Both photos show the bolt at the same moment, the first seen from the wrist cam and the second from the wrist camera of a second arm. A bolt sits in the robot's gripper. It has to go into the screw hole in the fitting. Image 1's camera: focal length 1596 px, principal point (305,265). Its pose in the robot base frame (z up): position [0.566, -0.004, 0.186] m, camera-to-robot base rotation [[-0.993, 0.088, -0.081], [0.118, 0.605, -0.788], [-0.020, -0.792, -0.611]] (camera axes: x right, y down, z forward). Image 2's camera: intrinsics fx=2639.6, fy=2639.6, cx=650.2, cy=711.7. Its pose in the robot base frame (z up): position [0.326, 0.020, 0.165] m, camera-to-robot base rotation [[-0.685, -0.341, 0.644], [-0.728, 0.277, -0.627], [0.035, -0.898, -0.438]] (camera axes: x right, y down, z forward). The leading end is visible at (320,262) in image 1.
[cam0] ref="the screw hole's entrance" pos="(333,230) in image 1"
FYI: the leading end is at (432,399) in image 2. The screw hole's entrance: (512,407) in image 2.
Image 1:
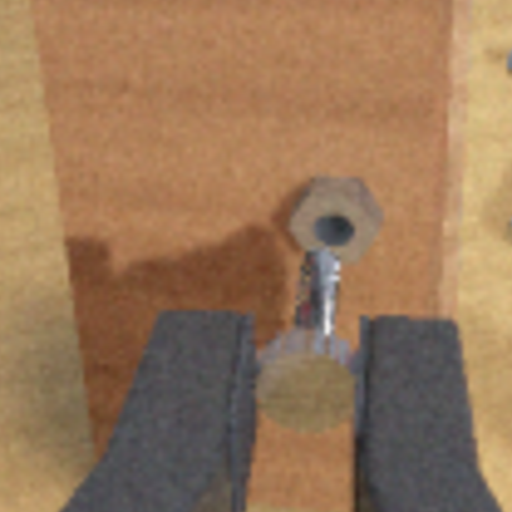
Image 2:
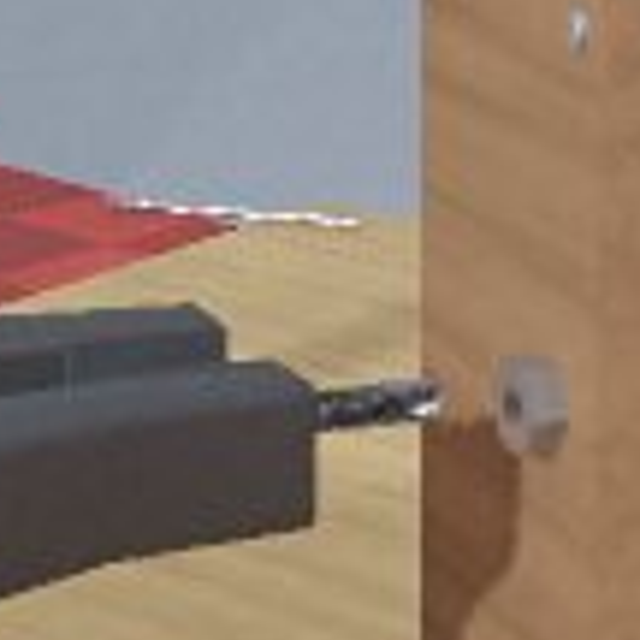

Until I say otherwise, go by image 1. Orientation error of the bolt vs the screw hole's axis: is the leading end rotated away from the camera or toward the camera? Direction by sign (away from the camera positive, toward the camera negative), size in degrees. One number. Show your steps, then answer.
Leading end at (320,262)
20 mm back along its center line: (309,363)
If it were straight, that would be at (292,368)
The difference has a component of 9.2 px toward the camera
At about 6.51 px/mm, that's 9.2 / 6.51 = 1.4 mm
Its tail end leans asin(1.4 / 20) = 4° that way, so its leading end points away from the camera
Answer: 4
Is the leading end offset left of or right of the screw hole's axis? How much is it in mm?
Left, 0.5 mm
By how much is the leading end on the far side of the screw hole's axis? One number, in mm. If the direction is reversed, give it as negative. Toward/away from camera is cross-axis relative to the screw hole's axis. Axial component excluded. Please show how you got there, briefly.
Image 1: leading end at (320,262), screw hole at (333,230)
Image 2: leading end at (432,399), screw hole at (512,407)
Let g be the gap along the axis, d the offset away from image 1's camera, and s the offset to the right in image 1
s ≈ -0.5 mm
In image 1 it looks 4.3 mm out along the axis: 0.61 g + 0.79 d = 4.3
In image 2 it looks 8.9 mm out along the axis: 0.92 g + 0.22 d - 0.32 s = 8.9
Solving: g = 10.1 mm, d = -2.3 mm
Answer: -2.3
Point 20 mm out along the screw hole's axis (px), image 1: (307,328)
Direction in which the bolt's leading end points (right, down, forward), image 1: [0.07, -0.57, 0.82]
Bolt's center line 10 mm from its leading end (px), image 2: (352,408)
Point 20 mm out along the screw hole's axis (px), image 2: (349,429)
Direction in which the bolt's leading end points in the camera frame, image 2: [0.84, -0.16, 0.52]
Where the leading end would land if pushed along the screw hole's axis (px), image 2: (512,388)
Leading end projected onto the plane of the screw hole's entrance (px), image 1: (333,215)
